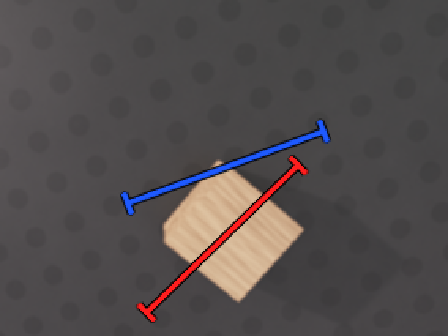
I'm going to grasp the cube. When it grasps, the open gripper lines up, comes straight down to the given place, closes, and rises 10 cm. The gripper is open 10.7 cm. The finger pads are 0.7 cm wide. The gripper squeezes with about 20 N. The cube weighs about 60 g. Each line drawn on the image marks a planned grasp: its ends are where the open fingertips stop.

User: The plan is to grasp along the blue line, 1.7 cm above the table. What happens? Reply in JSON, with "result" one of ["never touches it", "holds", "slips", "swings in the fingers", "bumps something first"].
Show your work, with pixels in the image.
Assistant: Open fingertips: (127, 203) and (323, 131)
Way in: clear.
The fingers overlap it by 3.0 cm from their tips.
They meet a corner or a slope.
That's too steep for friction to hold.
Answer: {"result": "slips"}
